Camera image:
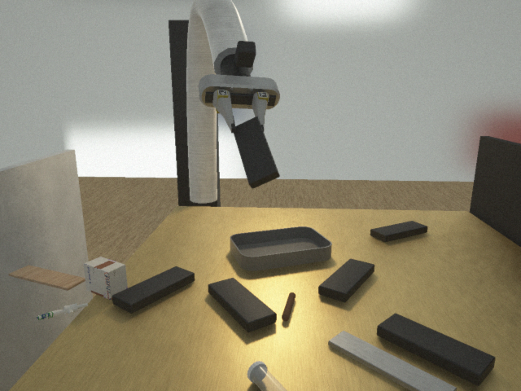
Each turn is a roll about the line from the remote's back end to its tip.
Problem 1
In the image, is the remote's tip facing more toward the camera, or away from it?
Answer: Toward
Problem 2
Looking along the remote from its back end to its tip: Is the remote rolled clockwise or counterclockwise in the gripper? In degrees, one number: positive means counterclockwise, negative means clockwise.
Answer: -31
